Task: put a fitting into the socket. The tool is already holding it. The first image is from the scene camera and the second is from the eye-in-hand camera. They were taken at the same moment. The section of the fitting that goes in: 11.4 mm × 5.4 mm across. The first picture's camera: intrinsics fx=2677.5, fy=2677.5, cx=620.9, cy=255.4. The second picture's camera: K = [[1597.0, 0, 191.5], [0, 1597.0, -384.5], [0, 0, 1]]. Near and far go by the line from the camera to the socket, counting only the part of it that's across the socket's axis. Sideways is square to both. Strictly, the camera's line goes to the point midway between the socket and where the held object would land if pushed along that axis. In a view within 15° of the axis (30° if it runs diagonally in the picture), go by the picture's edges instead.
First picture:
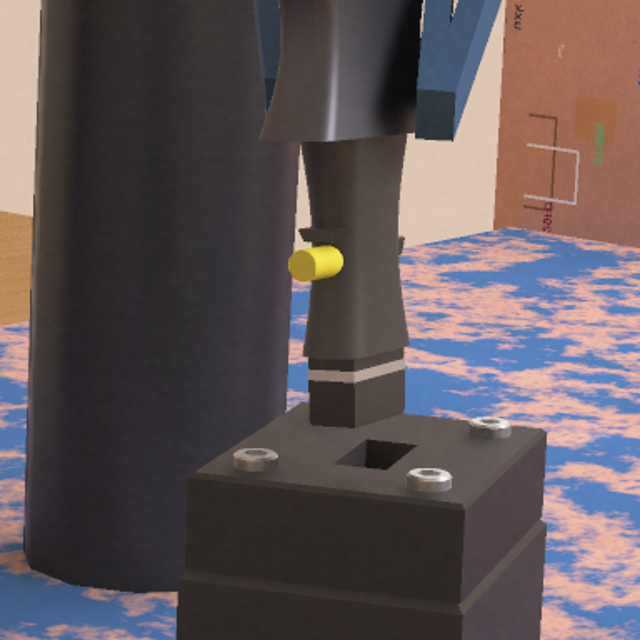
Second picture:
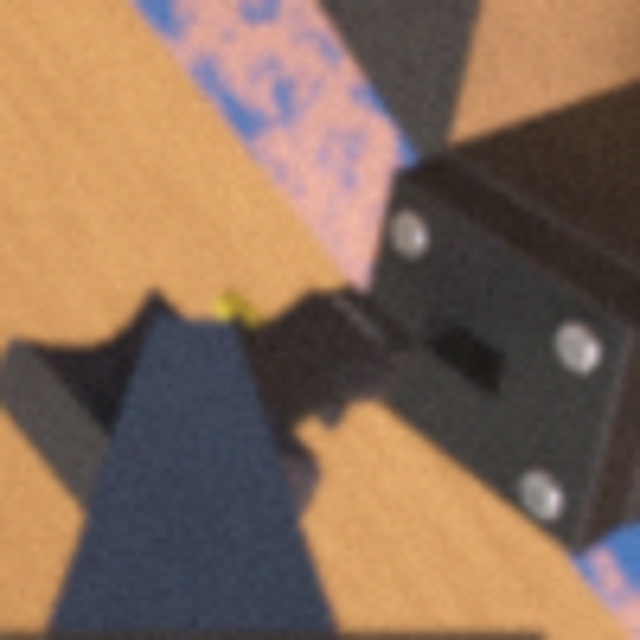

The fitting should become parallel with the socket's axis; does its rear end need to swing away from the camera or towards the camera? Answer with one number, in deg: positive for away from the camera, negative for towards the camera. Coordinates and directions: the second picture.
6

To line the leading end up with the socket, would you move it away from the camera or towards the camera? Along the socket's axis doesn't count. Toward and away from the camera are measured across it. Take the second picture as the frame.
Towards

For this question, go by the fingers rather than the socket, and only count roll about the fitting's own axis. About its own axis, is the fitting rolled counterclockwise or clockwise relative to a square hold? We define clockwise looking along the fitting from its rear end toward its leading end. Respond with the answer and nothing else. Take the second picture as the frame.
Clockwise

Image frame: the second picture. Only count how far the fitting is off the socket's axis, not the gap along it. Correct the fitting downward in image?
Yes

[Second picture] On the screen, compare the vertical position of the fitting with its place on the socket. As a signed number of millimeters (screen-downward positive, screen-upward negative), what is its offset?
-6.3 mm

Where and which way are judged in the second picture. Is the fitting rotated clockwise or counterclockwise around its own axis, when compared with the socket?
Clockwise

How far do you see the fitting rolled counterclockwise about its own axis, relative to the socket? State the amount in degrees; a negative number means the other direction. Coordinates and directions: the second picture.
-11
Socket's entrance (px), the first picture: (376, 454)
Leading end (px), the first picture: (357, 419)
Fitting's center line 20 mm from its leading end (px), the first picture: (355, 231)
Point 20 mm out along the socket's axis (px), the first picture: (384, 274)
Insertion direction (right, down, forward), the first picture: [-0.06, 0.98, 0.17]
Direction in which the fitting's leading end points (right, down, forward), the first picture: [0.00, 1.00, 0.09]
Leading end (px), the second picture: (378, 328)
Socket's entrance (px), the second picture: (461, 351)
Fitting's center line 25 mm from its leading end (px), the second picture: (250, 385)
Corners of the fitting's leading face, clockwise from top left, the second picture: (354, 281), (419, 342), (402, 376), (338, 314)
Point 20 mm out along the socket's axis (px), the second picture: (355, 404)
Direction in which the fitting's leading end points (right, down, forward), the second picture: [0.66, 0.08, 0.75]
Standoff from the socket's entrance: 5.9 mm
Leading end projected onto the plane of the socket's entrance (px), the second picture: (407, 314)
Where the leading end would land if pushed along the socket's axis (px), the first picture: (355, 473)

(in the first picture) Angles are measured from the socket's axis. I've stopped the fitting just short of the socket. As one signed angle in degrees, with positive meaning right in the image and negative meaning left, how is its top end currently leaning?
-3°
